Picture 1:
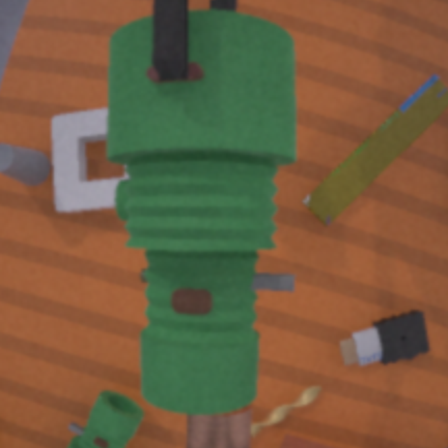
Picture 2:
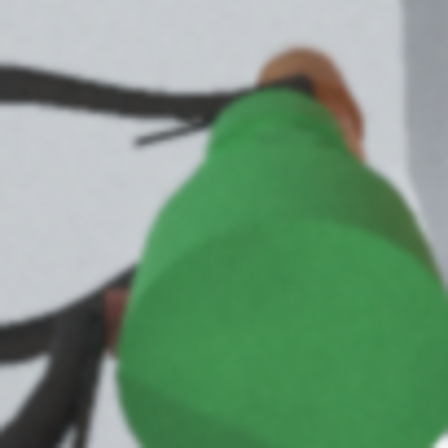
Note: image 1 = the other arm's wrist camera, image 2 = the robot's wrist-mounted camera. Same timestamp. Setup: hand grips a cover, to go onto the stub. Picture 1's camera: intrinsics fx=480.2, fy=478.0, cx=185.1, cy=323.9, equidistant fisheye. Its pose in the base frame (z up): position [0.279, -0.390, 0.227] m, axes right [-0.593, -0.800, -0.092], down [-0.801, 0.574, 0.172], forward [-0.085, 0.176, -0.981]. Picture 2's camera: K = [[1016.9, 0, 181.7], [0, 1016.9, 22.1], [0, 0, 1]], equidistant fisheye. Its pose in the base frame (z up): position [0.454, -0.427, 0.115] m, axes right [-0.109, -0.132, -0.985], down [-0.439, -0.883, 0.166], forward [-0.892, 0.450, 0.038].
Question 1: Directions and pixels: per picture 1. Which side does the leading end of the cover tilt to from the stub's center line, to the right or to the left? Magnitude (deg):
0 deg
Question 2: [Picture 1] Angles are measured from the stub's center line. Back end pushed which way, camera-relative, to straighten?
Away from the camera.
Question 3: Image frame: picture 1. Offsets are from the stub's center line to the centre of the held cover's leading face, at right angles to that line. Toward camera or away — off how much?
9.9 mm toward the camera.
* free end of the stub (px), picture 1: x=219, y=403
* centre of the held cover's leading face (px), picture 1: x=199, y=392
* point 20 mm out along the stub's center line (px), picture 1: x=220, y=335
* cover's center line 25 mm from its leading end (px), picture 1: x=200, y=297
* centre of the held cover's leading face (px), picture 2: x=276, y=159
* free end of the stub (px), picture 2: x=323, y=164
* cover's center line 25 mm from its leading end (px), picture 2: x=279, y=202
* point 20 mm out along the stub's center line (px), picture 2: x=334, y=195
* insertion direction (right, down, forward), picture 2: [0.02, -0.18, 0.98]
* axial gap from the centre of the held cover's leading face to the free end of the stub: 6.9 mm
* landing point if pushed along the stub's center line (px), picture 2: x=274, y=149
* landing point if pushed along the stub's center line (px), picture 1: x=198, y=416
